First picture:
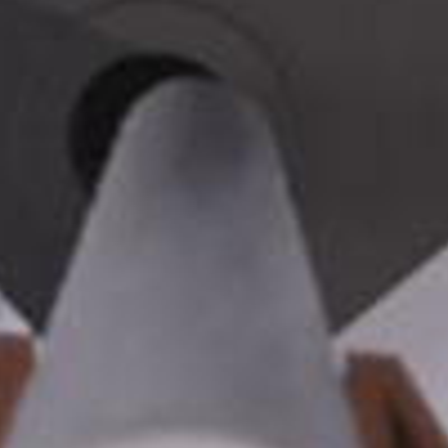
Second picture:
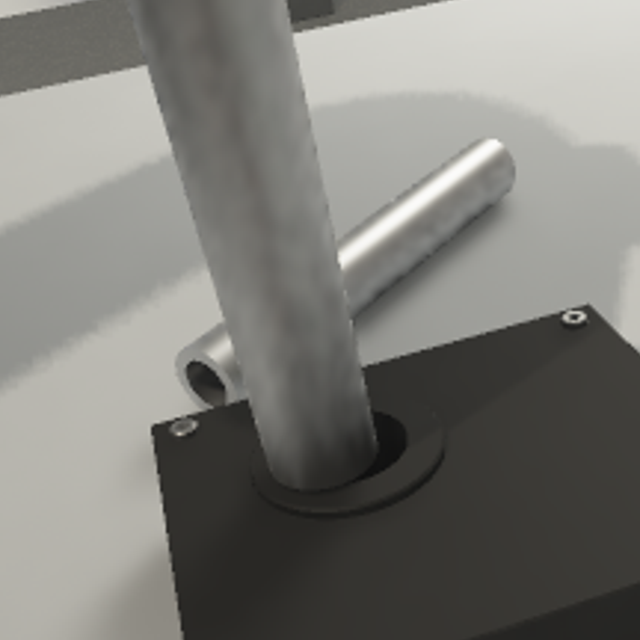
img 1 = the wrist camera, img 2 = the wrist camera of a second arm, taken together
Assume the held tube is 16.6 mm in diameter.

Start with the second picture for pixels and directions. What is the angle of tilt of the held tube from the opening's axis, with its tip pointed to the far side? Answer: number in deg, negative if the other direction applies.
0

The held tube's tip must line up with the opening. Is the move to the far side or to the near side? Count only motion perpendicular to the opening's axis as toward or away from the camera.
Far side

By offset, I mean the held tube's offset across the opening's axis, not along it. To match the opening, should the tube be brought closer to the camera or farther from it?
Farther

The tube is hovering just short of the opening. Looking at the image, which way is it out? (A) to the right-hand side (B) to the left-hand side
B

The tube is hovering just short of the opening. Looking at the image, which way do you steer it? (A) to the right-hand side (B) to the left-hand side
A
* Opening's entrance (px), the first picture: (155,140)
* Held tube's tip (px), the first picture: (196,155)
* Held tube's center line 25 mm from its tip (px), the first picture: (194,197)
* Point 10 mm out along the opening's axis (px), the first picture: (152,154)
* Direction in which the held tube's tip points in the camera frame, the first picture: [0.09, -0.08, 0.99]
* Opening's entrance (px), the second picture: (346,445)
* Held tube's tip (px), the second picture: (323,455)
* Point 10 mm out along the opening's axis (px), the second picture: (333,391)
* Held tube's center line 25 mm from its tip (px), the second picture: (285,306)
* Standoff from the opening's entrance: 1.1 mm
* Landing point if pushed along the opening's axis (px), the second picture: (325,461)
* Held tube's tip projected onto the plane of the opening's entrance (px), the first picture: (196,154)

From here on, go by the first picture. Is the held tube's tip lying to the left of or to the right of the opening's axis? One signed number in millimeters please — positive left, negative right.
-4.4
